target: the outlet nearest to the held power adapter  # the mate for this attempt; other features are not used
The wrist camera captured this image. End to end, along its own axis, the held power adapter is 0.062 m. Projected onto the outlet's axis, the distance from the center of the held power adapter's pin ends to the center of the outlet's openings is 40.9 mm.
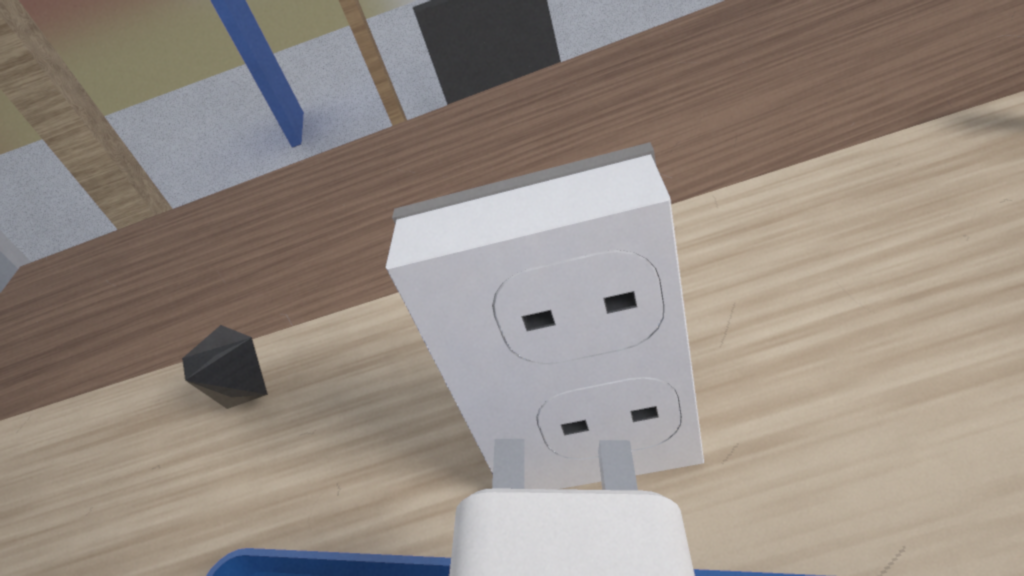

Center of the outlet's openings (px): [579, 311]
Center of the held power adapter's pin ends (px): [561, 443]
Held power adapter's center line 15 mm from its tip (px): [565, 508]
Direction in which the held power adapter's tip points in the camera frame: [0.02, -0.64, 0.77]
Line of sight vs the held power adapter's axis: 54°
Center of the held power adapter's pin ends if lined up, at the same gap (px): [600, 439]
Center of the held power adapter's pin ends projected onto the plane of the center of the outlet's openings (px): [547, 315]
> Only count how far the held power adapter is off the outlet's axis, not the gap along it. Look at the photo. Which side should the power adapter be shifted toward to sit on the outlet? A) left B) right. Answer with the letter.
B
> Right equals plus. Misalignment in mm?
-8.3 mm
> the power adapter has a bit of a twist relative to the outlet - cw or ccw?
cw
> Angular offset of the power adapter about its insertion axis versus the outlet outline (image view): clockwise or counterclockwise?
clockwise
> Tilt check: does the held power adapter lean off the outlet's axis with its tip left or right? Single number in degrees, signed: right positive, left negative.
2
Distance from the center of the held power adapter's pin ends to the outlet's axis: 8.3 mm
